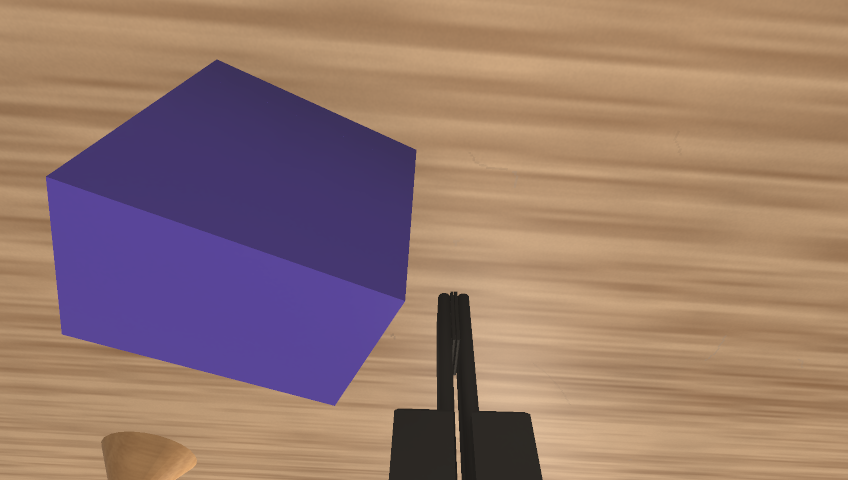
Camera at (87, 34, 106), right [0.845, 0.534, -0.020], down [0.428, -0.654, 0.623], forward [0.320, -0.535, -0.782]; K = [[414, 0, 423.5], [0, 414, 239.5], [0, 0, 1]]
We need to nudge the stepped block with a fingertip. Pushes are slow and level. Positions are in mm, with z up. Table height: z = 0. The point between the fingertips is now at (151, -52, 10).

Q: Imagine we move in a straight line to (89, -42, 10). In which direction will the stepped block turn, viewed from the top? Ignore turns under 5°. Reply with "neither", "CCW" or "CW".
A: neither
